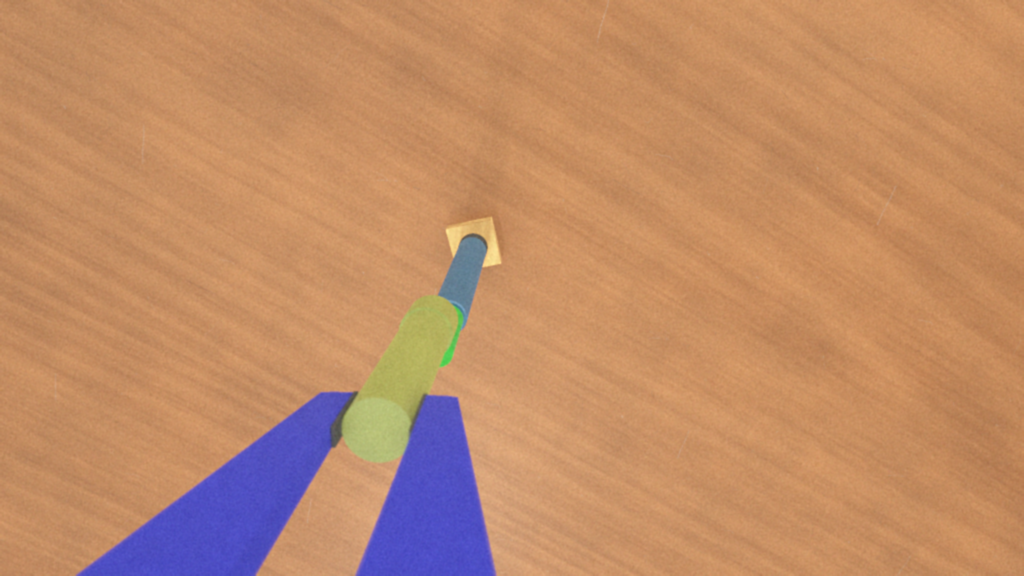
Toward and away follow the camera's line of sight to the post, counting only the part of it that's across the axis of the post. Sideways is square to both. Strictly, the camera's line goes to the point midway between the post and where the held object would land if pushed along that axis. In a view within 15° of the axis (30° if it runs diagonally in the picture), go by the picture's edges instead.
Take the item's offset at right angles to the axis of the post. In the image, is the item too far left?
Yes
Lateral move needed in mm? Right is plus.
5.1 mm
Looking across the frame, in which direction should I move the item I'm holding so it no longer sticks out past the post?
To the right.
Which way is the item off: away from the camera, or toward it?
toward
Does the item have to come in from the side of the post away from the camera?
No
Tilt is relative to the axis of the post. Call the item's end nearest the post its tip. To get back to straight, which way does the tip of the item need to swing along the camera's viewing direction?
Toward the camera
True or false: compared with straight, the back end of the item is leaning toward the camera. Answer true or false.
true
